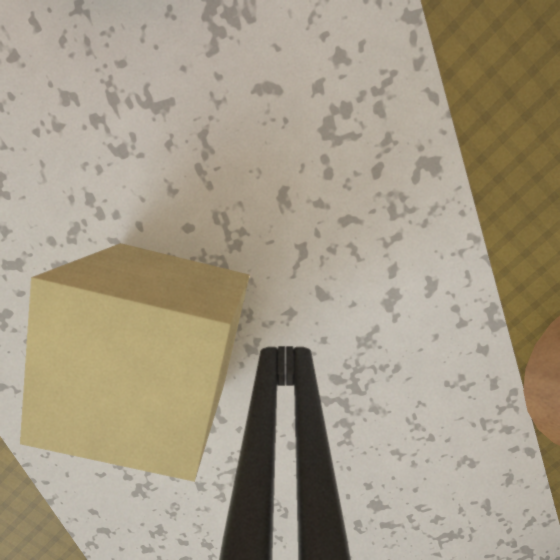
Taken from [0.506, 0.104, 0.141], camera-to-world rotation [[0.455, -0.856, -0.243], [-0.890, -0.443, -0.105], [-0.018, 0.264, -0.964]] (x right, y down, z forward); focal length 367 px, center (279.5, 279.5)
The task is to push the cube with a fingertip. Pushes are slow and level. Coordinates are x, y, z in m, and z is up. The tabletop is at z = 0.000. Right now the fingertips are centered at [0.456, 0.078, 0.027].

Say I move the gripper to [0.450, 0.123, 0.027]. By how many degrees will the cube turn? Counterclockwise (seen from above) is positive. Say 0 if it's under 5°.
24

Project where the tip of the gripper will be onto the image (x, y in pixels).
[158, 310]

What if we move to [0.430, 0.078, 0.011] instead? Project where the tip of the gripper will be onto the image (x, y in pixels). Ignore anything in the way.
[256, 385]

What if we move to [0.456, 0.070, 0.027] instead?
[307, 361]

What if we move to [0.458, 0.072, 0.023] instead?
[303, 347]

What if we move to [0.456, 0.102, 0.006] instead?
[232, 301]
